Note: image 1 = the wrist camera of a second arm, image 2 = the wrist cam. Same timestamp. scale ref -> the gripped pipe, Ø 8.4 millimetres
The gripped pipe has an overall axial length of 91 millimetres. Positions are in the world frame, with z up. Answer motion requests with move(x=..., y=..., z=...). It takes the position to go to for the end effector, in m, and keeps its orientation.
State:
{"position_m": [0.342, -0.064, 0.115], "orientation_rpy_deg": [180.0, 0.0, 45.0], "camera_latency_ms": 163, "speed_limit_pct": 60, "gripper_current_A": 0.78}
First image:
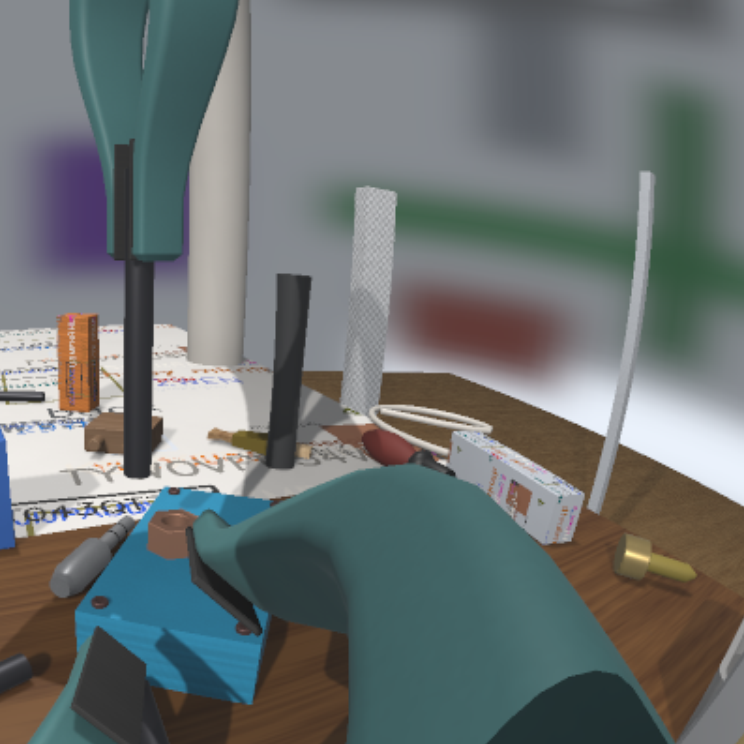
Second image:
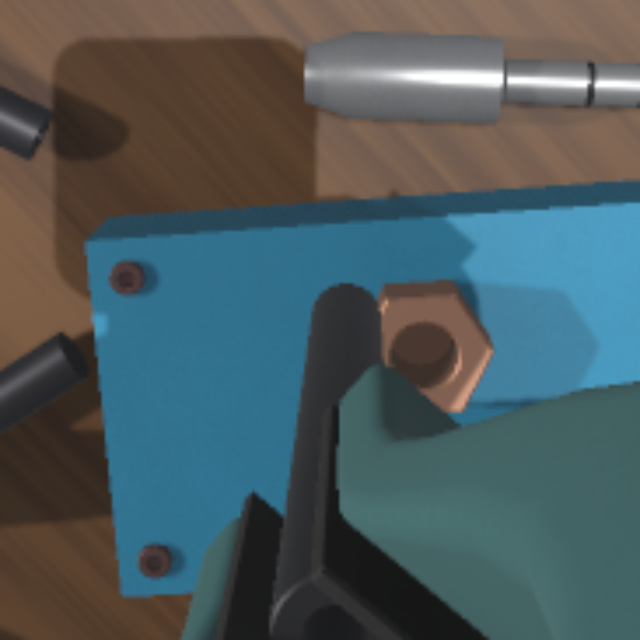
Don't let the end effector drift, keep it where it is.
move(x=0.342, y=-0.064, z=0.115)
